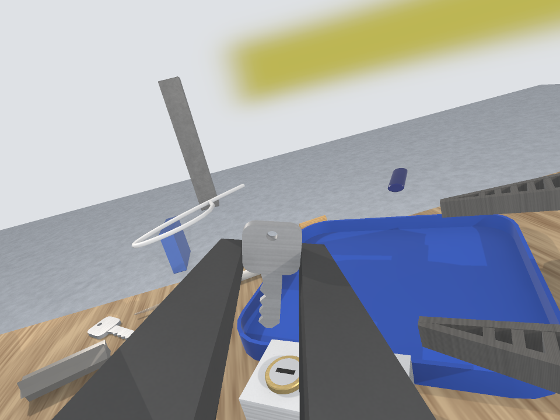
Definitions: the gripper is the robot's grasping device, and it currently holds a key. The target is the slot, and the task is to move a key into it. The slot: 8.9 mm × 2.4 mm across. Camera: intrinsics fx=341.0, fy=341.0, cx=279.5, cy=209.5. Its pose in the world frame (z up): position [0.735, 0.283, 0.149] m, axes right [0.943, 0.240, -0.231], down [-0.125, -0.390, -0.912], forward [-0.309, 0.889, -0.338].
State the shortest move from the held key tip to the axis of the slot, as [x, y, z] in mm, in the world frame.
[0.4, 1.7, 0.0]

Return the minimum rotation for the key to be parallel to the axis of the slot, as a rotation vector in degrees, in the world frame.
[-4, -17, 0]

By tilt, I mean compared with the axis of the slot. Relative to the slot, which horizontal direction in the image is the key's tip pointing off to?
Left

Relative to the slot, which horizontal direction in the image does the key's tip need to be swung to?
Right

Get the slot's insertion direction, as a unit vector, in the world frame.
[0.00, 0.00, -1.00]

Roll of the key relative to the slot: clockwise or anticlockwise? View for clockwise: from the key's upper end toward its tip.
Anticlockwise

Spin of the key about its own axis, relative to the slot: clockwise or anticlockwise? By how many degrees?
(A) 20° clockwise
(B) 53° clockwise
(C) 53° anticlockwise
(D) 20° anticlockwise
D

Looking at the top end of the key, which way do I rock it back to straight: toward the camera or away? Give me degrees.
Away from the camera, 12°

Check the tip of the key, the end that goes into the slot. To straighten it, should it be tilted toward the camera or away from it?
Toward the camera
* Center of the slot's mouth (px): [285, 371]
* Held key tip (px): [268, 325]
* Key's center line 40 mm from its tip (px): [271, 244]
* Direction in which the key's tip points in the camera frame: [-0.04, 0.88, 0.48]
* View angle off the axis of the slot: 46°
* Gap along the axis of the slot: 26.4 mm
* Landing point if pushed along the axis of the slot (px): [283, 374]
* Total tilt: 18°
